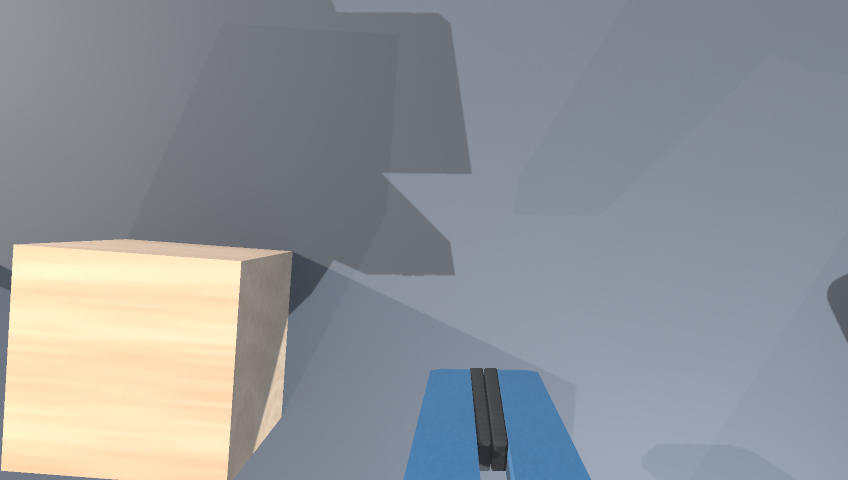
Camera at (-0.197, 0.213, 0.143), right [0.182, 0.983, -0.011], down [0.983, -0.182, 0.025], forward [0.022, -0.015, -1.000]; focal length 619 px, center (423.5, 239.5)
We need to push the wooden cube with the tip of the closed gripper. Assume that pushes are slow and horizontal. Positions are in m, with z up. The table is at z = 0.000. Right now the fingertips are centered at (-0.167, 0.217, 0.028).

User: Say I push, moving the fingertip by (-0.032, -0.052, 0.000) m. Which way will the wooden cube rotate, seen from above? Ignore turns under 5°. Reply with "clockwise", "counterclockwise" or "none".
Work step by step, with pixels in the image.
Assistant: The push goes from (482, 379) to (176, 264).
In the image, it goes mostly left.
The center of mass is at (168, 344). Projected to the push's height, it's at (148, 353).
The push's line passes above the center of mass.
Pushing left, above the center of mass, turns it counterclockwise.
Answer: counterclockwise
